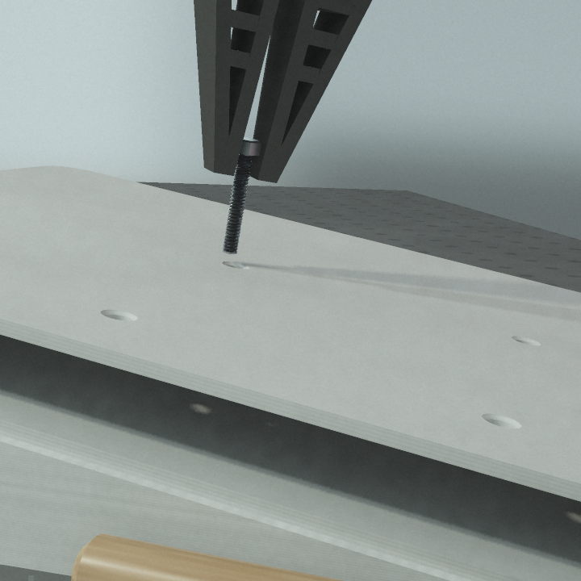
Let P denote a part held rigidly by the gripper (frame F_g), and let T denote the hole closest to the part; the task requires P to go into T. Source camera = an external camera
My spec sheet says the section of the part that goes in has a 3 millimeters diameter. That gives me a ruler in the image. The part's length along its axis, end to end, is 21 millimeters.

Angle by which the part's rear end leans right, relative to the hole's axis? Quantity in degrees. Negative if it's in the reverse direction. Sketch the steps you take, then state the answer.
Leading end at (229, 252)
20 mm back along its center line: (246, 145)
If it were straight, that would be at (250, 146)
The difference has a component of 4.2 px left
At about 5.52 px/mm, that's 4.2 / 5.52 = 0.8 mm
Its rear end leans asin(0.8 / 20) = 2° that way, so its leading end points right
=> -2
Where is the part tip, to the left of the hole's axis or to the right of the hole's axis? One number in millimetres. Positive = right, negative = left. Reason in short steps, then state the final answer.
Leading end at (229, 252), hole at (235, 265)
Gap along the axis ≈ 1.9 mm
Pushed straight in, it lands at (227, 262)
Its miss has a component of 8.8 px left
Scale that way ≈ 5.41 px/mm
Offset = 8.8 / 5.41 = 1.6 mm
=> -1.6
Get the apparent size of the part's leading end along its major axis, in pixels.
16 px
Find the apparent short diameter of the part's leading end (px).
3 px
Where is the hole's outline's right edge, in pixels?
(246, 267)
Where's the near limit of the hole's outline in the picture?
(235, 267)
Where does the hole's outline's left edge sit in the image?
(225, 263)
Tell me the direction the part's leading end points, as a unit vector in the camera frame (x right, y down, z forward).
[-0.17, 0.96, 0.23]
